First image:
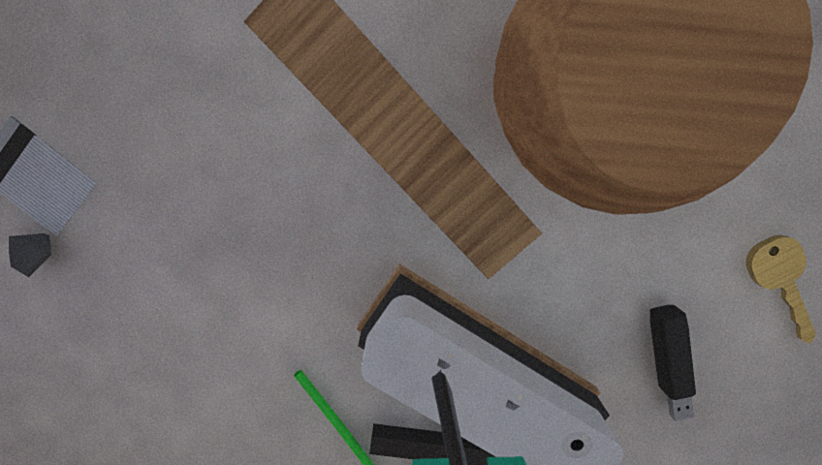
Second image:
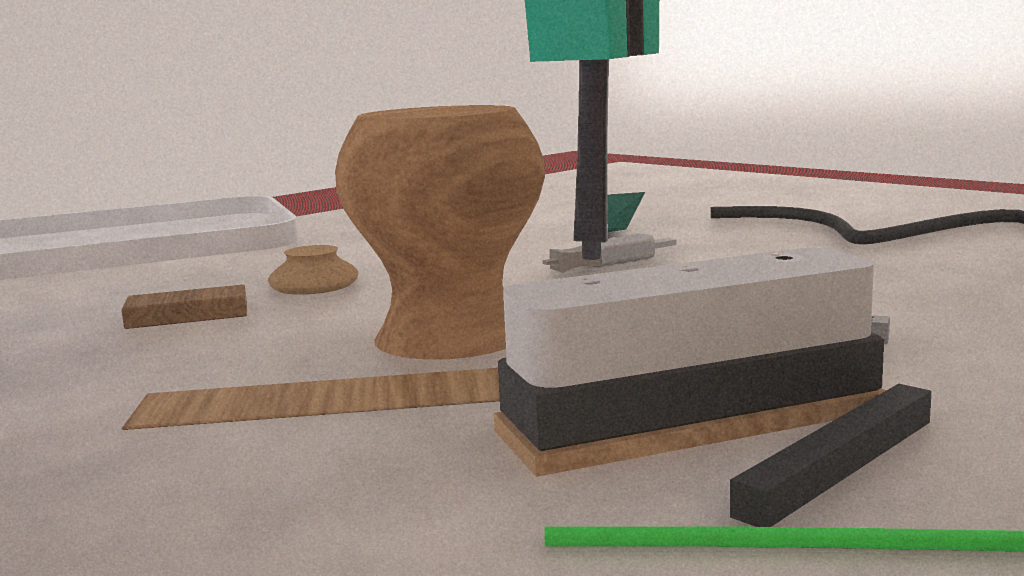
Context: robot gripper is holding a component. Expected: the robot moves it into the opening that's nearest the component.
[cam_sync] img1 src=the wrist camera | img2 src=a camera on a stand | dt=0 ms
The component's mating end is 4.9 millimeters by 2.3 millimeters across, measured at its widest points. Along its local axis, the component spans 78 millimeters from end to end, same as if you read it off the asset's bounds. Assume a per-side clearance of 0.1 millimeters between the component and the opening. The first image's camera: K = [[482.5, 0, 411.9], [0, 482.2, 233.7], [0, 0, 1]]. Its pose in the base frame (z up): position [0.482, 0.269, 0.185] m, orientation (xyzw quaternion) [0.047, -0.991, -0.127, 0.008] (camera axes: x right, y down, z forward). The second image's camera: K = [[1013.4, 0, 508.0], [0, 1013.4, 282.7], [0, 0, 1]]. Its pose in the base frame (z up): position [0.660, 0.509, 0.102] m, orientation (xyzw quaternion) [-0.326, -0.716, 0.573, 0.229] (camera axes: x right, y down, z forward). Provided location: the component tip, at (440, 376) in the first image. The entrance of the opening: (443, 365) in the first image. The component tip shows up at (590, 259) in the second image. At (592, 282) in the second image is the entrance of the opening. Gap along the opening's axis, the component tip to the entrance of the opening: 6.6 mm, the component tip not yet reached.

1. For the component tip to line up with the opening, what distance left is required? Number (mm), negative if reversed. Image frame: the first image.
-1.5

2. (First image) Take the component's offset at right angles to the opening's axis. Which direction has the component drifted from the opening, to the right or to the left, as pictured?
It has drifted to the left.

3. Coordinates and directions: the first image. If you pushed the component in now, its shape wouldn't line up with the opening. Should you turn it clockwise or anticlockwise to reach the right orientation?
Turn it anticlockwise.

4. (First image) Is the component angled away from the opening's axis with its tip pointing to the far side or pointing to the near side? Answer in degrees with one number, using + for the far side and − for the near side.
-2

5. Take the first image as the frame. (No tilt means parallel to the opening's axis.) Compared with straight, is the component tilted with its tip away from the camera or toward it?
It's tilted with its tip toward the camera.

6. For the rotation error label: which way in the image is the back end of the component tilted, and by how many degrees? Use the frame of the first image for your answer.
Right, 3°

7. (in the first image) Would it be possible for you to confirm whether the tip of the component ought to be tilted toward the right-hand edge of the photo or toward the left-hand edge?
It ought to be tilted toward the right-hand edge.

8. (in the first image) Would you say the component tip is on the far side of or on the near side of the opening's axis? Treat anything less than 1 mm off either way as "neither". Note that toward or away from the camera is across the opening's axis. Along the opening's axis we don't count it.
neither
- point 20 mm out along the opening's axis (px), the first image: (447, 400)
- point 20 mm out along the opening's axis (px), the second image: (590, 205)
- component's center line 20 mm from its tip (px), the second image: (591, 180)
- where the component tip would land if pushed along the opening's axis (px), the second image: (590, 284)
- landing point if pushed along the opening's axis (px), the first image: (438, 366)

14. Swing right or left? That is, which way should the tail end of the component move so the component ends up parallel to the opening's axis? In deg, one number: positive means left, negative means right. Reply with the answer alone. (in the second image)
3

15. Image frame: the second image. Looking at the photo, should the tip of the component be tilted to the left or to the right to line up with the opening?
To the right.
